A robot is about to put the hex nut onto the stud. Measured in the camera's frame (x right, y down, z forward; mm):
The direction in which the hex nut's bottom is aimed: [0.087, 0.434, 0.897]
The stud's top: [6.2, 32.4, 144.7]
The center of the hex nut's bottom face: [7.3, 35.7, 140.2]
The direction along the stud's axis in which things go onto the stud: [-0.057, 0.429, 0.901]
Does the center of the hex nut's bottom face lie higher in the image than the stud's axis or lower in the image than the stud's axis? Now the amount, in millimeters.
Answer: 4.9 mm lower
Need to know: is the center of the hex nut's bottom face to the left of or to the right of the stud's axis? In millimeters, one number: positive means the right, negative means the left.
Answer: 0.9
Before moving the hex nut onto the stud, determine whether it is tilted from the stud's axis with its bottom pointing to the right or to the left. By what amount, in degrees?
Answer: 8° right
